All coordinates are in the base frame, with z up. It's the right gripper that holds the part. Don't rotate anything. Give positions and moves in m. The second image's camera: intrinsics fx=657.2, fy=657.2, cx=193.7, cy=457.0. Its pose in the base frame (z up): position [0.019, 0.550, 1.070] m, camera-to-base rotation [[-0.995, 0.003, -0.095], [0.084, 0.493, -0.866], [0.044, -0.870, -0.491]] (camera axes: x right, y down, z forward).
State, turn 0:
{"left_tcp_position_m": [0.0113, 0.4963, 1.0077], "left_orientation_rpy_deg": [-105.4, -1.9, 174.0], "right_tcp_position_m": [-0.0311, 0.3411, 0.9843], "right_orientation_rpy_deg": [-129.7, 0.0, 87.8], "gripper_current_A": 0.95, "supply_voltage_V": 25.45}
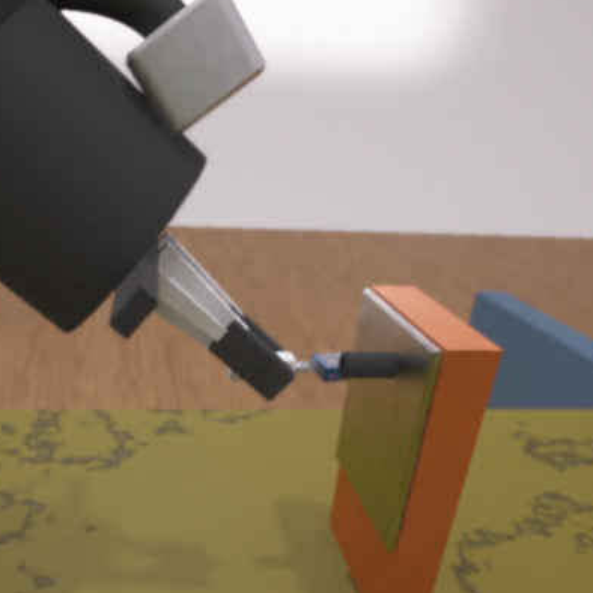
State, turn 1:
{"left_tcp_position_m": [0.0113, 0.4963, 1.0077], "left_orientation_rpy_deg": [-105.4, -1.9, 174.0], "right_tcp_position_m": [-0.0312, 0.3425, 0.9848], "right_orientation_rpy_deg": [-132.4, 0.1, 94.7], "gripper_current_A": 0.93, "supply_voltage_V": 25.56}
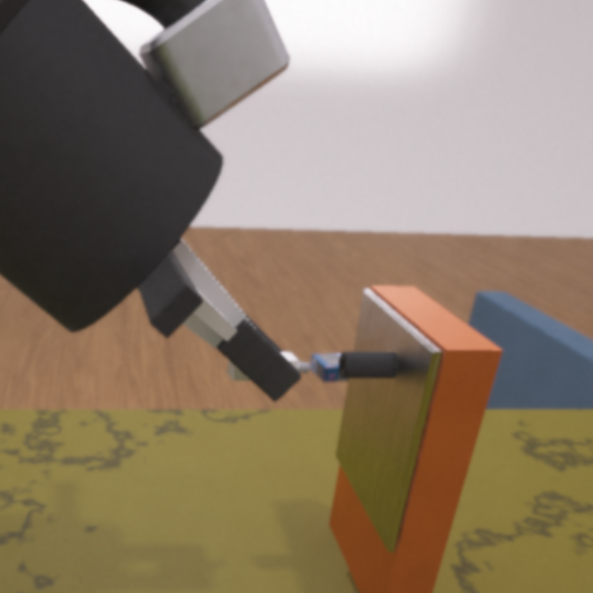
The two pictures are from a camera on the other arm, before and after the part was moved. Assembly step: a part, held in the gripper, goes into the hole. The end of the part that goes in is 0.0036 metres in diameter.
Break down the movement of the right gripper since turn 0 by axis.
[-0.0001, 0.0014, 0.0005]
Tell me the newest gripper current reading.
0.93 A
